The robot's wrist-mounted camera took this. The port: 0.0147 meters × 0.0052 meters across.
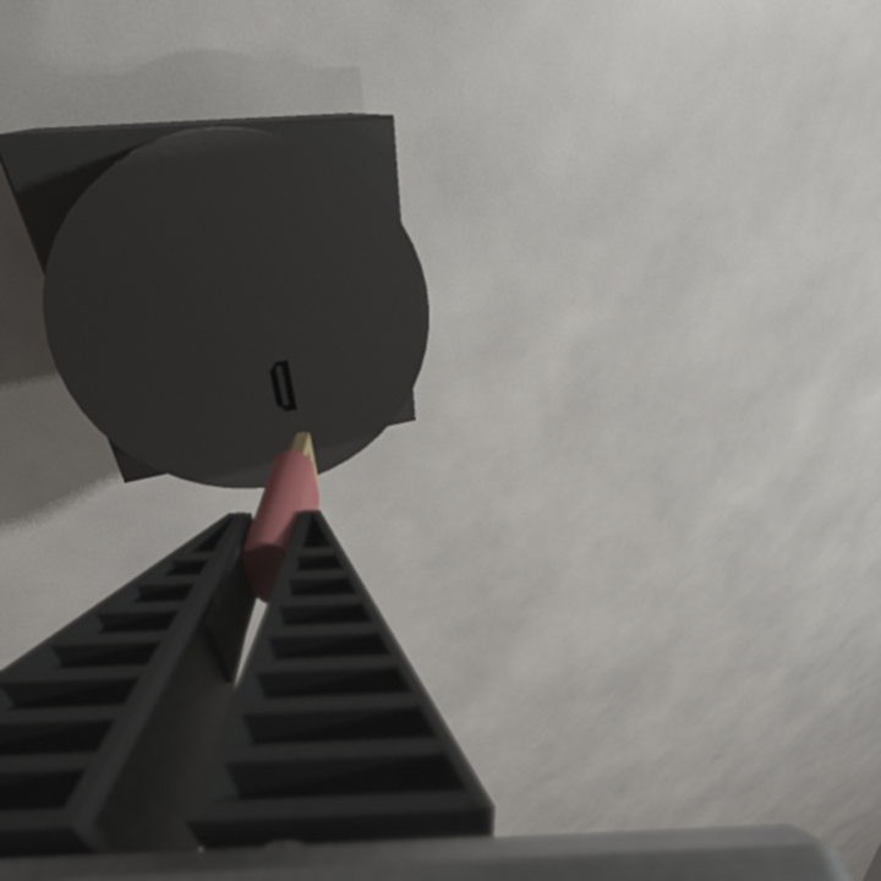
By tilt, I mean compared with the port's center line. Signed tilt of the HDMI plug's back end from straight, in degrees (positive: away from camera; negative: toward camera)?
+2°
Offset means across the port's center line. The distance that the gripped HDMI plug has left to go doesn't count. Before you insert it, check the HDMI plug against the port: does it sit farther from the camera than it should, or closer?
Farther
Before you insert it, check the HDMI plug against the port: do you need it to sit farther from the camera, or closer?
Closer
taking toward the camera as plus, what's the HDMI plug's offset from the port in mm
-6.2 mm
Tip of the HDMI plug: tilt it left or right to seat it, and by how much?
Left by 20°
